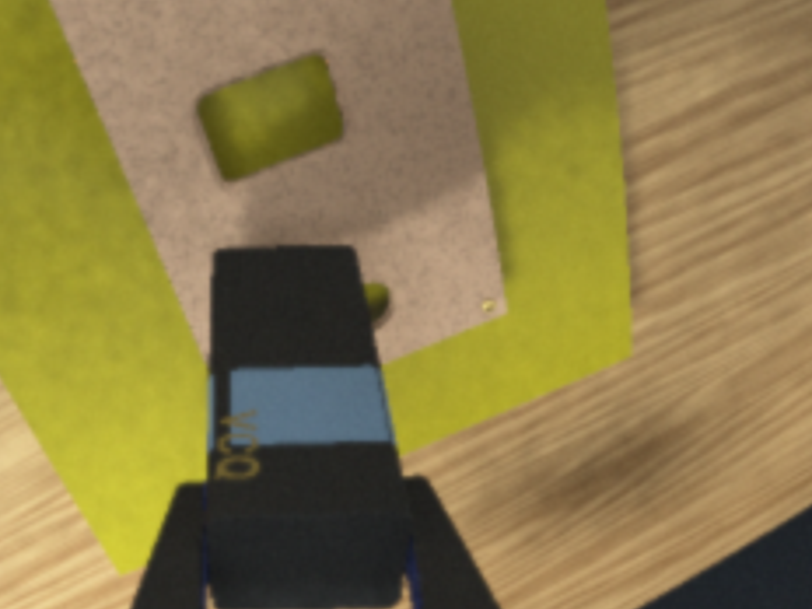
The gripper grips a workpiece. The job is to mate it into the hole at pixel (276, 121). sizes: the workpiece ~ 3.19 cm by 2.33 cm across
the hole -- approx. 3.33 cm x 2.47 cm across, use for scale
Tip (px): (284,290)
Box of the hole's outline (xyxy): [194, 52, 352, 190]
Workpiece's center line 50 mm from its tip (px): (297,434)
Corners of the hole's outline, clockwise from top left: (194,102), (327,52), (352,141), (226,190)
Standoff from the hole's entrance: 30.3 mm
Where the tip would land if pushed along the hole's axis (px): (246,232)
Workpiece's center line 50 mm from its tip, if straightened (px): (367,421)

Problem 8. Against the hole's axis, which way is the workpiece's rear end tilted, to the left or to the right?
Left

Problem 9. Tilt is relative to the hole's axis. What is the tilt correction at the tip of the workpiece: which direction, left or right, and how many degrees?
Left, 15°

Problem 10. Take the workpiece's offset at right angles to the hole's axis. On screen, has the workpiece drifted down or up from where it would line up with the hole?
Down

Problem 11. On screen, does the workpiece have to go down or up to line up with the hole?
Up

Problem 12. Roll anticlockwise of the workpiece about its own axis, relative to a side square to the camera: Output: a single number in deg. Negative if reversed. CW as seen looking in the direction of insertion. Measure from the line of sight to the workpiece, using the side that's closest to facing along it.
-4

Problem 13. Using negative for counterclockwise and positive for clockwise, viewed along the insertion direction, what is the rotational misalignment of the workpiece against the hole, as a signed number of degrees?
+15°

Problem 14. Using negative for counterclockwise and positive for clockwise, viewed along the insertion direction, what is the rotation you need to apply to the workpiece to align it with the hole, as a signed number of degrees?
-15°

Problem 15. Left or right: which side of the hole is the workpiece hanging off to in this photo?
left

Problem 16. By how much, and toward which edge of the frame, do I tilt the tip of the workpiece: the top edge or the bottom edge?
2° toward the bottom edge

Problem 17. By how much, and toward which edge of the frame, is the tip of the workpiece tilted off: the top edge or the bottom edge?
2° toward the top edge
